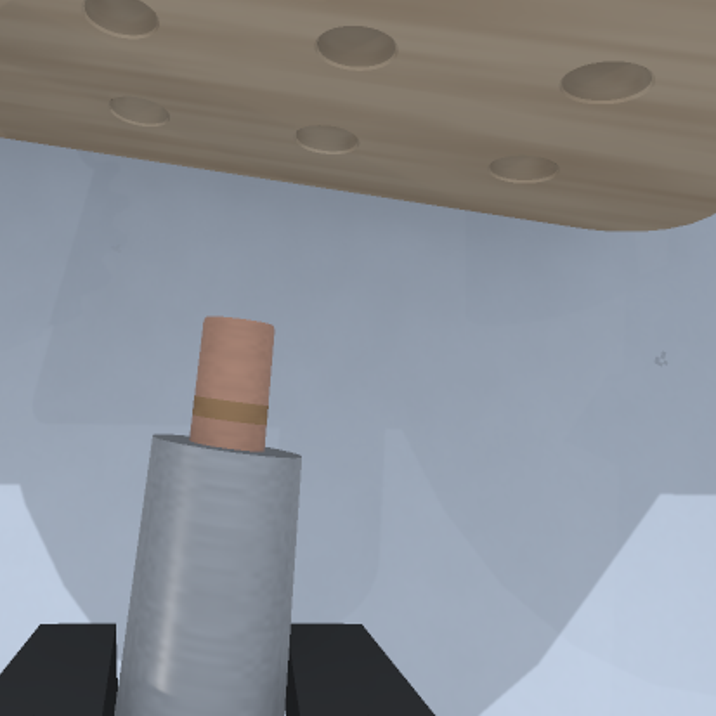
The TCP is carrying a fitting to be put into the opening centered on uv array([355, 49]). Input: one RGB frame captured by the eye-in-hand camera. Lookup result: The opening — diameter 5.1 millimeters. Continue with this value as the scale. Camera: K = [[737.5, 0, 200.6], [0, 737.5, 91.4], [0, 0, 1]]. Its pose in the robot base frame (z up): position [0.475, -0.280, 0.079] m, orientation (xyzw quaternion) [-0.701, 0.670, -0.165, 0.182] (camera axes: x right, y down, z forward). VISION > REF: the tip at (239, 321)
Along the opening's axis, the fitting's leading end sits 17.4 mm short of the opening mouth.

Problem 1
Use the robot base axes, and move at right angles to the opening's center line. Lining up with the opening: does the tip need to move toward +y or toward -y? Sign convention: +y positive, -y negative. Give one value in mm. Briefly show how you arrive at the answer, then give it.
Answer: Move to the right ≈ 5.4 mm, along [-0.12, -0.99, 0.06]
Move away from the viewer ≈ -6.2 mm, along [-0.01, -0.06, -1.00]
y: 5.4 × -0.99 + -6.2 × -0.06 = -5.0 mm
Final answer: -5.0

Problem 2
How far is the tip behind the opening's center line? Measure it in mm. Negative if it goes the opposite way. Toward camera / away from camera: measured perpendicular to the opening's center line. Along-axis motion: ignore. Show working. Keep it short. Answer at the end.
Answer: Tip at (239, 321), opening at (355, 49)
Gap along the axis ≈ 17.4 mm
Pushed straight in, it lands at (273, 85)
Its miss has a component of 44.9 px away from the viewer
Scale that way ≈ 7.29 px/mm
Offset = 44.9 / 7.29 = 6.2 mm
Final answer: +6.2

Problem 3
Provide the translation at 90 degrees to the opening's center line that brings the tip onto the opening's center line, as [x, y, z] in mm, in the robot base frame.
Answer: [-0.6, -5.0, 6.5]

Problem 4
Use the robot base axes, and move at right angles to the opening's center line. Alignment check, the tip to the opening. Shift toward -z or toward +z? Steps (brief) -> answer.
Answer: Move to the right ≈ 5.4 mm, along [-0.12, -0.99, 0.06]
Move away from the viewer ≈ -6.2 mm, along [-0.01, -0.06, -1.00]
z: 5.4 × 0.06 + -6.2 × -1.0 = 6.5 mm
Final answer: +z

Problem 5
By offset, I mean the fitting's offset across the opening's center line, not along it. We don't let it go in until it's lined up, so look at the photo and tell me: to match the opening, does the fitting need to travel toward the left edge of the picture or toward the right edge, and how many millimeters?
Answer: Toward the right edge, 5.4 mm

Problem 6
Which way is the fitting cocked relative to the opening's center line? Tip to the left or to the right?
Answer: left

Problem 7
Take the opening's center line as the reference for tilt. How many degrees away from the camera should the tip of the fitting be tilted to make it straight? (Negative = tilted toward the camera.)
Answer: 7°

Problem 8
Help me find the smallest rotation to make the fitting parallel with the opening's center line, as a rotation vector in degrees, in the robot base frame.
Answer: [1, 7, -3]

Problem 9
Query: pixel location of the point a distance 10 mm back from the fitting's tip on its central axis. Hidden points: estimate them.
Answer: (221, 497)

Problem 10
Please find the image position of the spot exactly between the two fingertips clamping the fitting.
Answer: (201, 661)

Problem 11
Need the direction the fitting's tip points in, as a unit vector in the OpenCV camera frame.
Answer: [0.13, -0.92, 0.37]

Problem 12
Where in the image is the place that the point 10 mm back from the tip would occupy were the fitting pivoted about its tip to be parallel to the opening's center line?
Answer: (213, 497)

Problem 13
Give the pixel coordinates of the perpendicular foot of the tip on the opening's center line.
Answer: (332, 313)
